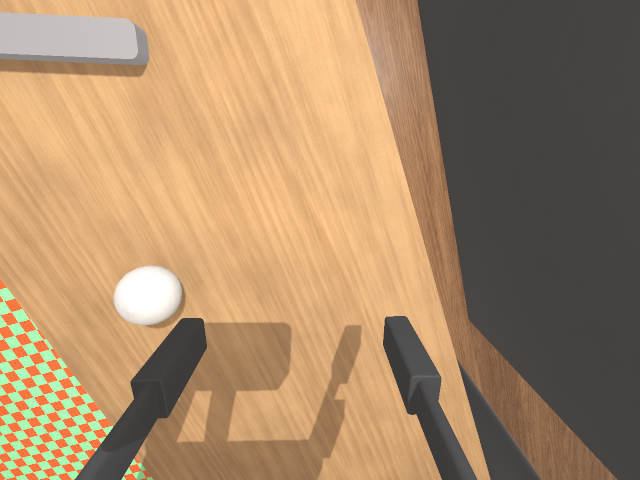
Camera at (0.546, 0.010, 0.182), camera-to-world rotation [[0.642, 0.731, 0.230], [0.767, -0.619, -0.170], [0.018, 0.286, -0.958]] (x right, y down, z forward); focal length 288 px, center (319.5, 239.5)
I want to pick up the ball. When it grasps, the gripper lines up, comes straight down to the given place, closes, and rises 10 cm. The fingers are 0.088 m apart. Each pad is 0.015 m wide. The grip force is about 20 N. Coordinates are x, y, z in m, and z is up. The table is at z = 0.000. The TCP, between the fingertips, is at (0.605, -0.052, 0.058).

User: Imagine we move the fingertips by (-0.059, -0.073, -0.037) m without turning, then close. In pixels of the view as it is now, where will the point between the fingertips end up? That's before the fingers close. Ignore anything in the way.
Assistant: (146, 301)

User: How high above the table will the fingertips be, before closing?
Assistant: 0.021 m

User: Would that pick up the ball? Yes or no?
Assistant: Yes

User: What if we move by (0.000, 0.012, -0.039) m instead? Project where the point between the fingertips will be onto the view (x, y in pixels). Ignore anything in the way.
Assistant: (313, 283)

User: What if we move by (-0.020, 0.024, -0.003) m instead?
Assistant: (306, 272)

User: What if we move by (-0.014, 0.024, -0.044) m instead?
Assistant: (314, 253)

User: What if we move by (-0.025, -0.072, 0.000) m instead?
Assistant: (158, 379)
